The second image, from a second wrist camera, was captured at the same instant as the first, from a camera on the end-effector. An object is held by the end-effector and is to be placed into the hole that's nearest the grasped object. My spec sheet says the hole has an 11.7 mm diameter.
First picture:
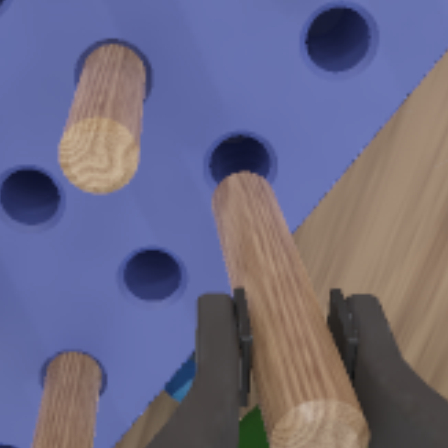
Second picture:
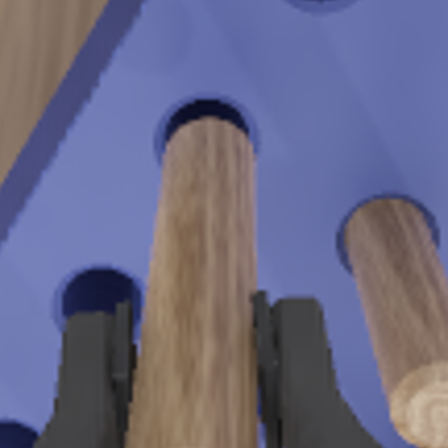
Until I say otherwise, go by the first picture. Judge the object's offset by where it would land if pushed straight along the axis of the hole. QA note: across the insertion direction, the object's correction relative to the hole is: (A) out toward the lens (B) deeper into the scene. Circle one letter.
A
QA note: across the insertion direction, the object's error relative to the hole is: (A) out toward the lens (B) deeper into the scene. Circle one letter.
B
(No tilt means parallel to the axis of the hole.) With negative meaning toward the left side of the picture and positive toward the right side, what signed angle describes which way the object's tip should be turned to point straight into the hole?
+3°
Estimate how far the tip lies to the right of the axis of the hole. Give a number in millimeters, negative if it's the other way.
-0.8
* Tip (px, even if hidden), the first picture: (242, 198)
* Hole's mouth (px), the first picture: (240, 167)
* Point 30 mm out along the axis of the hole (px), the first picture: (252, 229)
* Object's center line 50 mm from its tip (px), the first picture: (285, 334)
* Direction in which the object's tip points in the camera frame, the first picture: [-0.06, -0.46, 0.88]
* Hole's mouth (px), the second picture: (206, 143)
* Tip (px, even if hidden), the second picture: (209, 156)
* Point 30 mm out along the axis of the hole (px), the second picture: (214, 239)
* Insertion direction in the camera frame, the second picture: [0.00, -0.40, 0.92]
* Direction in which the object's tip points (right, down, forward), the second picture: [0.05, -0.40, 0.92]
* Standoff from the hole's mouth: 10.5 mm
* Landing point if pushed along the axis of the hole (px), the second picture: (207, 126)
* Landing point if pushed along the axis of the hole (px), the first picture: (238, 178)
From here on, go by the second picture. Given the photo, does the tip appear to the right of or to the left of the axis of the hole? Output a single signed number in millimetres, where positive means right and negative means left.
0.2
